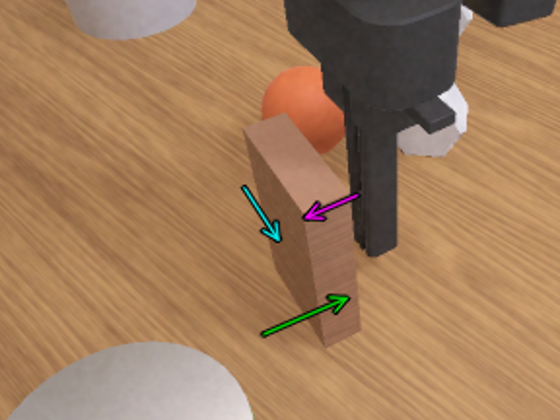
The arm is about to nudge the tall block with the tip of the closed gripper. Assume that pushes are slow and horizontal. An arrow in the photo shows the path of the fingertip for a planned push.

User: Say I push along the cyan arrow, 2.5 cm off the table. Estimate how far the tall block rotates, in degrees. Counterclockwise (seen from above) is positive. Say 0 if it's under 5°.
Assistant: 0
